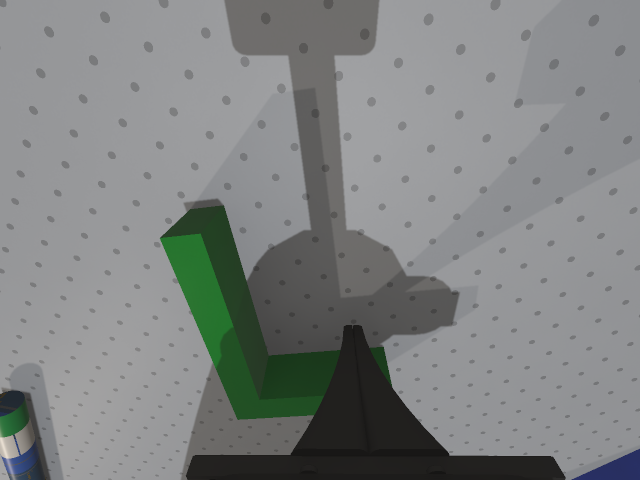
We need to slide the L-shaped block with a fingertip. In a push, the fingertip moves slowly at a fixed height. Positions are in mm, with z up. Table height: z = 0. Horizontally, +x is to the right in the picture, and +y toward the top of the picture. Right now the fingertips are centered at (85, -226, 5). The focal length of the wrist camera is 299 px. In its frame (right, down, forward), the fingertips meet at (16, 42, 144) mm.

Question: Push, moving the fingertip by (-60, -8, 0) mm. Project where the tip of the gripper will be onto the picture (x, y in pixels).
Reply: (231, 338)

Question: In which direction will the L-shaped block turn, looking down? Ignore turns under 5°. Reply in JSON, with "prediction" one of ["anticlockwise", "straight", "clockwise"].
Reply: {"prediction": "straight"}
